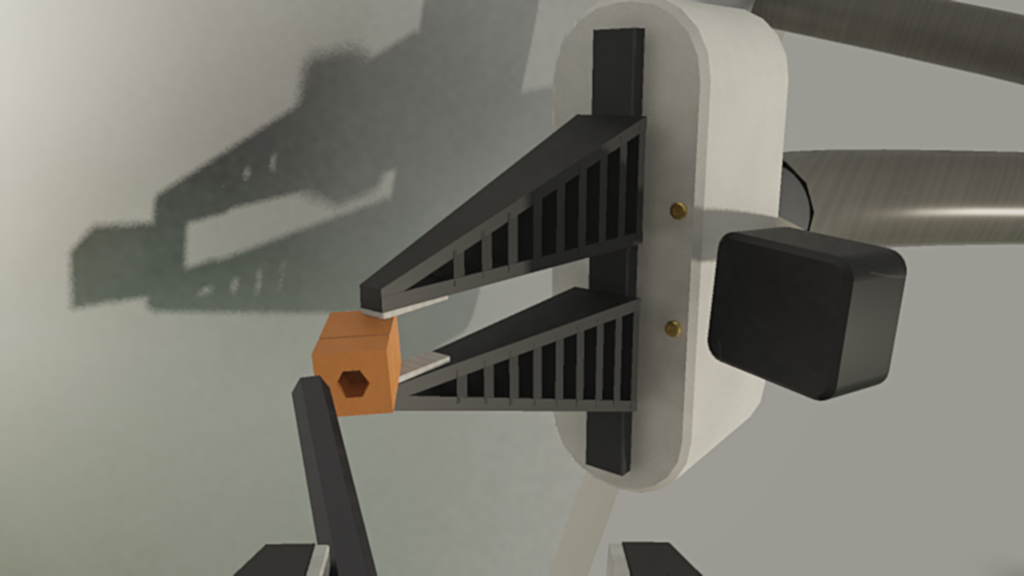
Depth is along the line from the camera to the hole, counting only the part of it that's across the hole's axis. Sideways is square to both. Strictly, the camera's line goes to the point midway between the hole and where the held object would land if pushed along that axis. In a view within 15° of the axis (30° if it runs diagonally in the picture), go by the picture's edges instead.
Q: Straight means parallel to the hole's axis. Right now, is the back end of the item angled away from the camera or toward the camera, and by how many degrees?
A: Away from the camera, 2 degrees
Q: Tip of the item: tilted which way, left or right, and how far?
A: 17° to the left
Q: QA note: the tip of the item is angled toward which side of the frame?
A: Left
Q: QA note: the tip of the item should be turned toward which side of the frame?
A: Right
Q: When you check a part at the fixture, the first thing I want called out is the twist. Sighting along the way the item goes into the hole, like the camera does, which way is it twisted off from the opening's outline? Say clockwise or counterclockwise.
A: clockwise
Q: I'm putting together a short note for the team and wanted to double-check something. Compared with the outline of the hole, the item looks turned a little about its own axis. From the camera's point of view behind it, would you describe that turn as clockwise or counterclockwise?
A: Clockwise
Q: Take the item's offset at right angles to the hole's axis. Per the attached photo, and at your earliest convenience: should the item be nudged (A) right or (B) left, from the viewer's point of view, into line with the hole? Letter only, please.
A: A
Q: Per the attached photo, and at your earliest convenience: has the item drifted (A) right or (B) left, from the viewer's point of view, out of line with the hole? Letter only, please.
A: B
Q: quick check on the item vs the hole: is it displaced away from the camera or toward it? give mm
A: toward the camera, 12 mm
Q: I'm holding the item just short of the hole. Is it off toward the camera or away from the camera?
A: It's off toward the camera.
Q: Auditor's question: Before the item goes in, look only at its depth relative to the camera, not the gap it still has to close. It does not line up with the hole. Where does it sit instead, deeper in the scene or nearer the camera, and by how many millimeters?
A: Nearer the camera, 12 mm
